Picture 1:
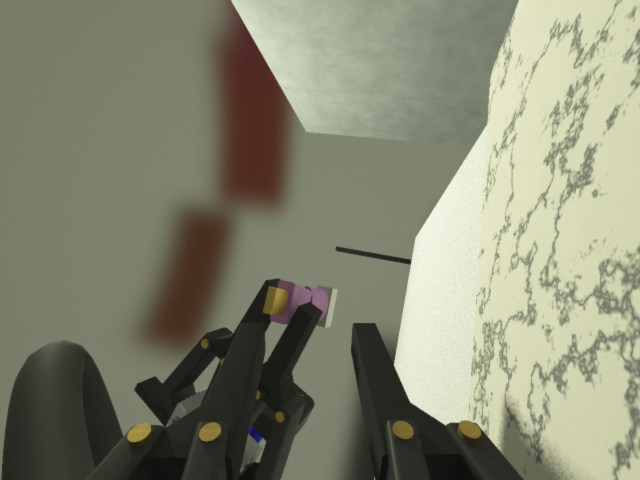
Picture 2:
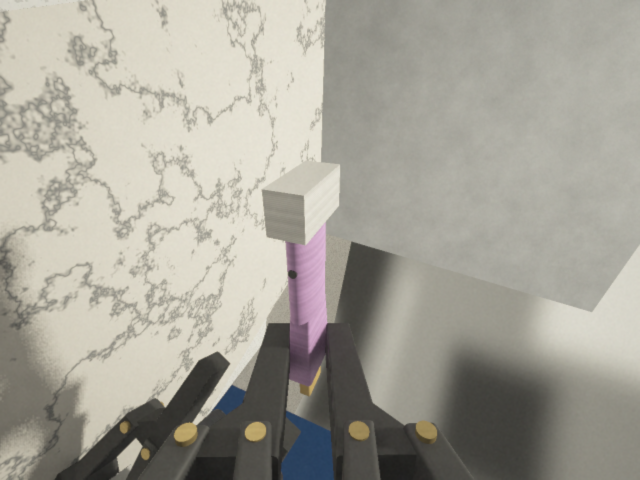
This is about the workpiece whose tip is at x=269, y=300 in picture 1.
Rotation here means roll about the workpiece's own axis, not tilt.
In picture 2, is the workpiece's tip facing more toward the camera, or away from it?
Away

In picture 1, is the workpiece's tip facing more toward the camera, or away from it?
Toward

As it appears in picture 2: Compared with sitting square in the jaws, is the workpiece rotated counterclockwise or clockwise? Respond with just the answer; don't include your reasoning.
Clockwise
